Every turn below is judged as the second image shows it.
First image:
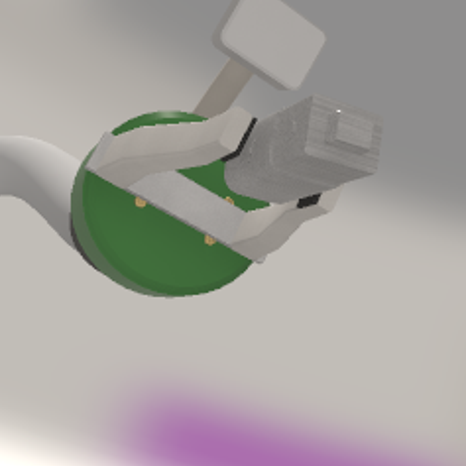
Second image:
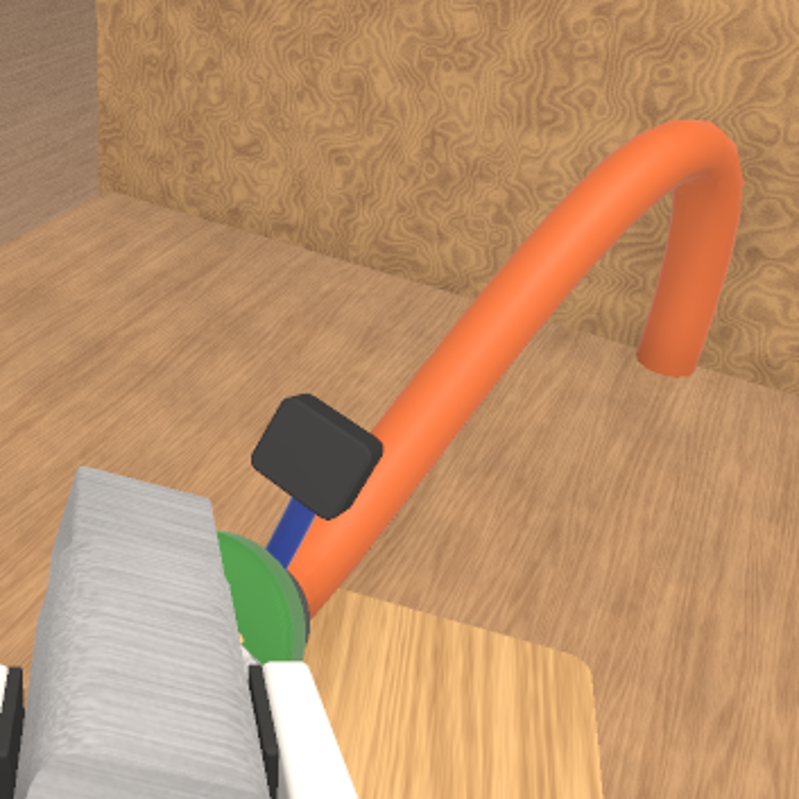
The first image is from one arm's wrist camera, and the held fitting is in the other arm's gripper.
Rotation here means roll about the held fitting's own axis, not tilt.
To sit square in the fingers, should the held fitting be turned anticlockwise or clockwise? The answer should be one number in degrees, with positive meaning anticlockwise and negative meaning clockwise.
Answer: 17.2
